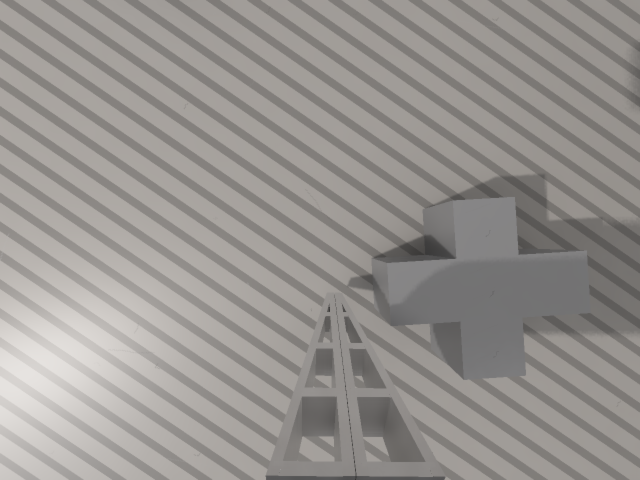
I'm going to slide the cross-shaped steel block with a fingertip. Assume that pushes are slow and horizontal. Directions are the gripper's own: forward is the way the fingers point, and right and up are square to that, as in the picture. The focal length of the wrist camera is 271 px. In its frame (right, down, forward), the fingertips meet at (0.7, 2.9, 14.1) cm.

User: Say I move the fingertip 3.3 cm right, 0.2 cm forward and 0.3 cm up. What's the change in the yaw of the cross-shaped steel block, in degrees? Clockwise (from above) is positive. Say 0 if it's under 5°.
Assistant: 0
